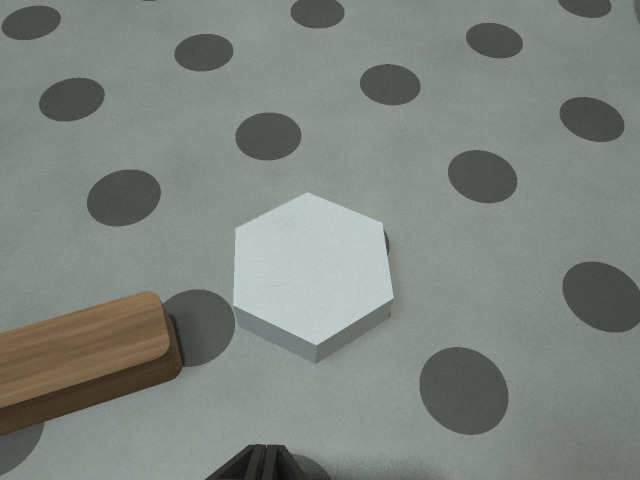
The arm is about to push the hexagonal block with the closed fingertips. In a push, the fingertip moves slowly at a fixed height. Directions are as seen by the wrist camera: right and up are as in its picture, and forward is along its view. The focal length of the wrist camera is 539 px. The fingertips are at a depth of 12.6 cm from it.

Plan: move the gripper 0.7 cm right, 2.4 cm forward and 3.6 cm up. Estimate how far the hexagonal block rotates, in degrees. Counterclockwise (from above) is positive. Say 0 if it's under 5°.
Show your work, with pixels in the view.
The push goes from [266, 468] to [300, 304].
In the view, it goes mostly up.
The center of mass is at [311, 273].
The push's line passes through the center of mass.
Pushing up, through the center of mass, slides it with almost no turn.
Answer: 0
